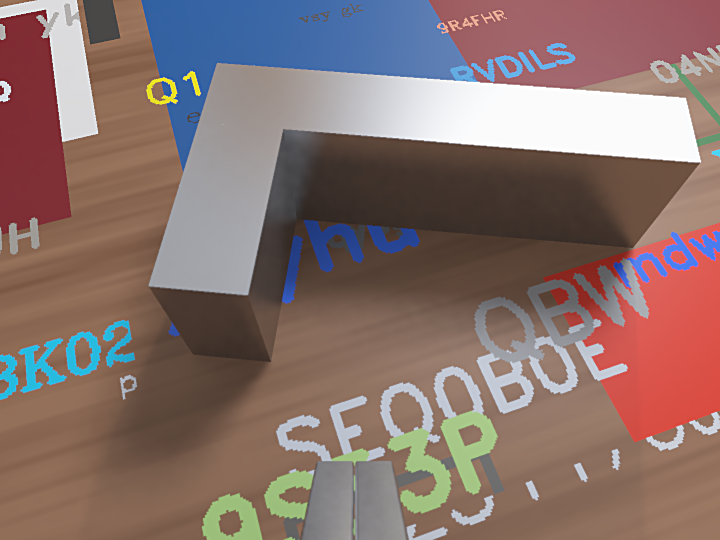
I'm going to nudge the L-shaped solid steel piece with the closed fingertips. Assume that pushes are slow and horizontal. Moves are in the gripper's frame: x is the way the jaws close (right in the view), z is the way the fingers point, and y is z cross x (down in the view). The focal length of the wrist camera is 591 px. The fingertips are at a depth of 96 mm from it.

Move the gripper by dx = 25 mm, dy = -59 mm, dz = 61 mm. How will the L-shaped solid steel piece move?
It slides, and turns counterclockwise by about 20° (seen from above).

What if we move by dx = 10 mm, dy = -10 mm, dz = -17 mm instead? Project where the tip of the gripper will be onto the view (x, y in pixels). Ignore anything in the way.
[428, 519]

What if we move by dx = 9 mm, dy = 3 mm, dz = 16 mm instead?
[399, 458]

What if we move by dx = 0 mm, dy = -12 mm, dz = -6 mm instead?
[354, 462]

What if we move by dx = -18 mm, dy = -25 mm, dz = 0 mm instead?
[232, 362]

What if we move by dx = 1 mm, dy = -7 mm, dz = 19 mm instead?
[360, 405]
